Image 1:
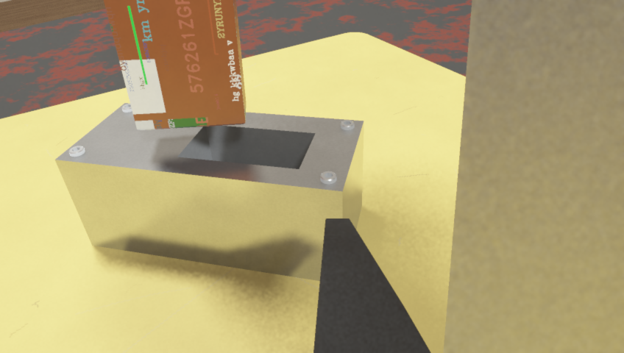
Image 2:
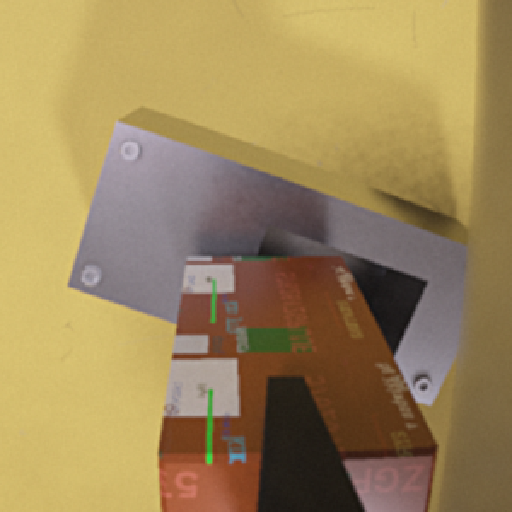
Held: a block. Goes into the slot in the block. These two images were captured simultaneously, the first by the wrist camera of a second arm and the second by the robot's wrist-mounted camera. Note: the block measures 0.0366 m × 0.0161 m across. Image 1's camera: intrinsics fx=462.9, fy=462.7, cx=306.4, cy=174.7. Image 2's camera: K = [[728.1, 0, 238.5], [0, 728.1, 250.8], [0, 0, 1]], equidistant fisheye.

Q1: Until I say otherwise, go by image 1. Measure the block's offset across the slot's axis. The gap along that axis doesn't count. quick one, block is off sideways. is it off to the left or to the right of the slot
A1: to the left
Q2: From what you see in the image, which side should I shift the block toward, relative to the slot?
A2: The right
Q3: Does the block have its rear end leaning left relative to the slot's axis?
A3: no
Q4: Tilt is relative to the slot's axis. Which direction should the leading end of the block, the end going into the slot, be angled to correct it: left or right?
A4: right
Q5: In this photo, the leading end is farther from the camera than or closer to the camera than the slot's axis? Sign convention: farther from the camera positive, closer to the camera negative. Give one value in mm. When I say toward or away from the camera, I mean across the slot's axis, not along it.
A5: 8.1
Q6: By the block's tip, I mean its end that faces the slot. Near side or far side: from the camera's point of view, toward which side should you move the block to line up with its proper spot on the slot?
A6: Near side
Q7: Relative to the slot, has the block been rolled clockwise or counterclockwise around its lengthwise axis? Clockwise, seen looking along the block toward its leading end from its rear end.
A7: counterclockwise
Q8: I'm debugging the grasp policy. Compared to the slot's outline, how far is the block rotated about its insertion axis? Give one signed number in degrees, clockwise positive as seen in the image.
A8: -19°
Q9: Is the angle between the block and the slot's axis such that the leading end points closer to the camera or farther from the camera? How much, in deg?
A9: farther, 1 degree
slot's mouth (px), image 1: [248, 144]
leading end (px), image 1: [194, 117]
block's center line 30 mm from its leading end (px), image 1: [180, 34]
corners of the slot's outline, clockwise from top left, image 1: [205, 124], [315, 133], [299, 169], [177, 156]
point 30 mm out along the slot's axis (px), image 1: [236, 65]
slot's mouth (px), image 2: [333, 295]
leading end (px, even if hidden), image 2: [264, 287]
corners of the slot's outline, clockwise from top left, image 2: [268, 224], [428, 281], [392, 360], [236, 309]
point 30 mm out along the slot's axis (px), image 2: [347, 342]
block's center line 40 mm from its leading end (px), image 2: [275, 358]
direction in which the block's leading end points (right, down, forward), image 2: [-0.02, -0.29, 0.96]
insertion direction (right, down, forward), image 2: [0.02, -0.28, 0.96]
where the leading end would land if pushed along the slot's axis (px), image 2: [263, 274]
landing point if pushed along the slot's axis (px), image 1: [199, 141]
